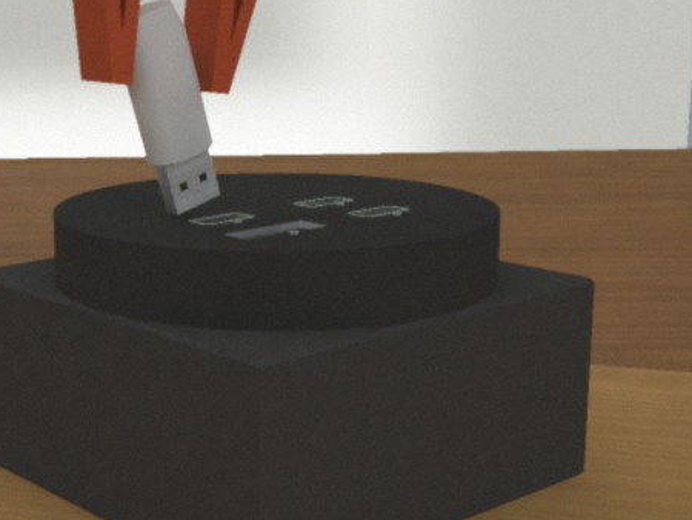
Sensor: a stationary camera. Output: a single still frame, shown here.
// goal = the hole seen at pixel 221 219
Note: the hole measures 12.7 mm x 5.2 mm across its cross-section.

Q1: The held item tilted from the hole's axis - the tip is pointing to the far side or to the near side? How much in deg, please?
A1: far side, 11°
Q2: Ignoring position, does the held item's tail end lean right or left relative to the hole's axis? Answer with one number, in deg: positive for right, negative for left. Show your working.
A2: Tip at x=193, y=203
30 mm back along its center line: x=160, y=76
If it were straight, that would be at x=192, y=67
The difference has a component of 31.3 px left
At about 4.63 px/mm, that's 31.3 / 4.63 = 6.8 mm
Its tail end leans asin(6.8 / 30) = 13° that way, so its tip points right
Final answer: -13
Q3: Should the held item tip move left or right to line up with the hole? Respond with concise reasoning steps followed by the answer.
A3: Tip at x=193, y=203, hole at x=221, y=219
Gap along the axis ≈ 2.8 mm
Pushed straight in, it lands at x=193, y=216
Its miss has a component of 27.5 px left
Scale that way ≈ 4.52 px/mm
Offset = 27.5 / 4.52 = 6.1 mm
Final answer: right
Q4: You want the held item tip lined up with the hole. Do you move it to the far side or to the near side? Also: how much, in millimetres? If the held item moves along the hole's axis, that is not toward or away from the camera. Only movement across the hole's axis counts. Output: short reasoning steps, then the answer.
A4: Tip at x=193, y=203, hole at x=221, y=219
Gap along the axis ≈ 2.8 mm
Pushed straight in, it lands at x=193, y=216
Its miss has a component of 3.1 px to the far side
Scale that way ≈ 0.83 px/mm
Offset = 3.1 / 0.83 = 3.7 mm
Final answer: near side, 3.7 mm
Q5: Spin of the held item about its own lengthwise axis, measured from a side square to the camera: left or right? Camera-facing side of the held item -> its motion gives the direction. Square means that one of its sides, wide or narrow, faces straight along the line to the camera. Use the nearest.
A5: right
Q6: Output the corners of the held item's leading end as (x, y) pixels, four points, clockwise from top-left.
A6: x=166, y=212, x=209, y=191, x=220, y=195, x=177, y=216
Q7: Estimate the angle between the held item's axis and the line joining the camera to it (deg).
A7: 70°
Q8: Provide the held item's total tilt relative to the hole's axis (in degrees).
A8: 17°
